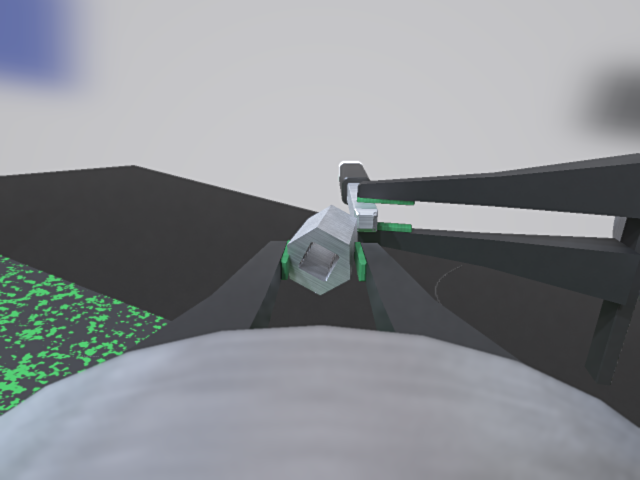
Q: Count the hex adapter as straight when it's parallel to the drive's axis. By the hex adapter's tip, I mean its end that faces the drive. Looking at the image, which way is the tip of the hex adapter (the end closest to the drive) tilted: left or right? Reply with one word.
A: right

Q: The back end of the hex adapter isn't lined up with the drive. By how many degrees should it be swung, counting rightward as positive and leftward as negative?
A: +7°

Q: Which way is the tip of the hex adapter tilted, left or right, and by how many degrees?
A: Right, 7 degrees

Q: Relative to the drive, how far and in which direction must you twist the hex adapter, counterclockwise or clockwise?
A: Twist it 26° counterclockwise.

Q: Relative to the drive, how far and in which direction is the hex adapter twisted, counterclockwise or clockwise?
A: It's twisted 26° clockwise.

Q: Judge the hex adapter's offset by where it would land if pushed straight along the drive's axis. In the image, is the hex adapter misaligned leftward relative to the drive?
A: Yes

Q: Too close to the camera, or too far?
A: Too far.

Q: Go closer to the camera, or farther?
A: Closer.

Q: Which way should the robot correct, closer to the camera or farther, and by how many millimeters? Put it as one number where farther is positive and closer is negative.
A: -1 mm

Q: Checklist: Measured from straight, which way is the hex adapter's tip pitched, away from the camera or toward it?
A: The tip is pitched 5° away from the camera.

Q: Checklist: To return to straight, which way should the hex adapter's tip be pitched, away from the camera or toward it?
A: The tip should be pitched 5° toward the camera.
